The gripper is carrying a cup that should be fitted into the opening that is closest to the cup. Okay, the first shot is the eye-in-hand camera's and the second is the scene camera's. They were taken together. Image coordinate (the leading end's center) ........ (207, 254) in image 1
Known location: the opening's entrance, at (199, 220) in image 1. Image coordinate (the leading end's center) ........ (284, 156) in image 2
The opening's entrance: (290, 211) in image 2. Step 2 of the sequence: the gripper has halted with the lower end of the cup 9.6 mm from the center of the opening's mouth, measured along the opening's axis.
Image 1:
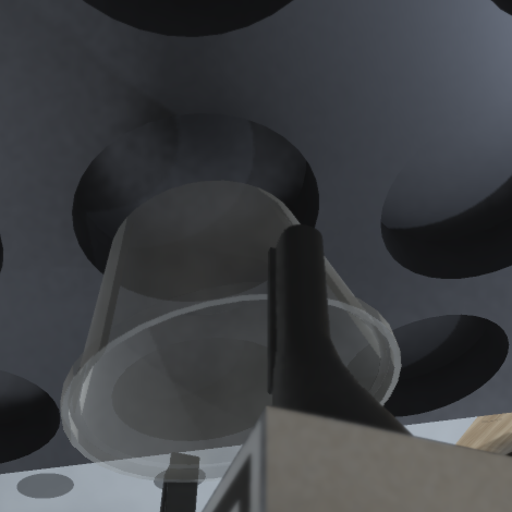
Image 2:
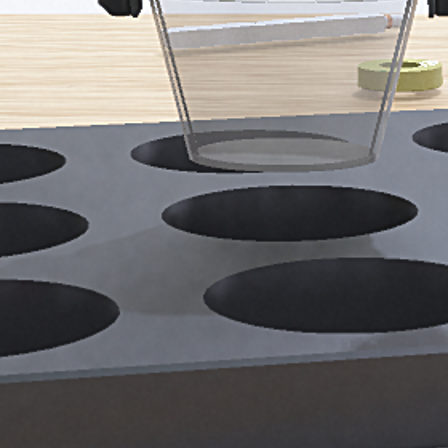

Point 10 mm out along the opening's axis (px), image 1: (205, 259)
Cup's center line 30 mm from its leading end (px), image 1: (237, 403)
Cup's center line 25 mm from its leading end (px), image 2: (283, 9)
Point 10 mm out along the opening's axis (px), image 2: (288, 154)
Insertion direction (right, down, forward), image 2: [0.01, 0.96, 0.28]
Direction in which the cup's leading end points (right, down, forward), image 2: [-0.01, 0.97, 0.24]
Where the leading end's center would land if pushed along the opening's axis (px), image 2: (285, 211)
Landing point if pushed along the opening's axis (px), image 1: (201, 217)

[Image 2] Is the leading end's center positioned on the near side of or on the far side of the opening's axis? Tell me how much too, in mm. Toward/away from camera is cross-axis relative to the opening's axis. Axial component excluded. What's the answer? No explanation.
0 mm

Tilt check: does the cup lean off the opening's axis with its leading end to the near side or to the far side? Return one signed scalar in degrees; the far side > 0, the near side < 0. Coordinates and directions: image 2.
-2.3

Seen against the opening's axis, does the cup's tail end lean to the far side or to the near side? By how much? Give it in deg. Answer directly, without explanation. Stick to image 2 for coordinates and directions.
Far side, 2.3°

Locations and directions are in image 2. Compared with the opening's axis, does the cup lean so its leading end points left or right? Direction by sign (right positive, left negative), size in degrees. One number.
-1.2

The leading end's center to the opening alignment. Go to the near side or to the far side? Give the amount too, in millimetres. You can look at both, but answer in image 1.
Far side, 1 mm

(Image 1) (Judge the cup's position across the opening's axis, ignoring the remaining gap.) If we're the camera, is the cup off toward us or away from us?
toward us

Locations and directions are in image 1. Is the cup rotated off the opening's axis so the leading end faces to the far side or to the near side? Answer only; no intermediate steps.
Near side

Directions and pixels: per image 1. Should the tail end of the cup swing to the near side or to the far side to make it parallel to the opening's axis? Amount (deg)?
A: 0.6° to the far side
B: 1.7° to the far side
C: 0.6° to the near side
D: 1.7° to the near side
D
